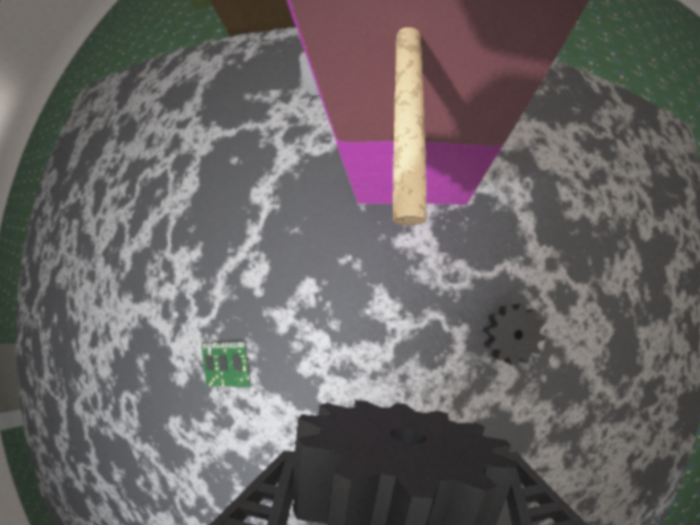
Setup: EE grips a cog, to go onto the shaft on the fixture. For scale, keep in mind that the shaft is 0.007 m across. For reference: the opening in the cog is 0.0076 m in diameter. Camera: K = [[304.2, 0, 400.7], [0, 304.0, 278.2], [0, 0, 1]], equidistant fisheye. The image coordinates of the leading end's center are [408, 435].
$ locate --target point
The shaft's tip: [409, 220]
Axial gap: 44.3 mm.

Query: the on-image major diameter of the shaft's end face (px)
34 px
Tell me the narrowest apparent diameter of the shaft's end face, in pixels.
10 px
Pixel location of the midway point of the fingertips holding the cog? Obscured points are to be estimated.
[400, 464]
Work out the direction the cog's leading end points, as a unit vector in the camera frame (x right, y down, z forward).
[0.17, -0.98, 0.10]
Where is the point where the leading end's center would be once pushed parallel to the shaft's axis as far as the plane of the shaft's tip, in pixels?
[409, 218]
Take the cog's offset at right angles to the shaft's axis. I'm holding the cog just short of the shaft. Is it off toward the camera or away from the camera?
It's off toward the camera.
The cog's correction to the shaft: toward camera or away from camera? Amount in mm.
Away from camera, 2 mm.
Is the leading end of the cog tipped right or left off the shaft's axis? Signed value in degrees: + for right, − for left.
10
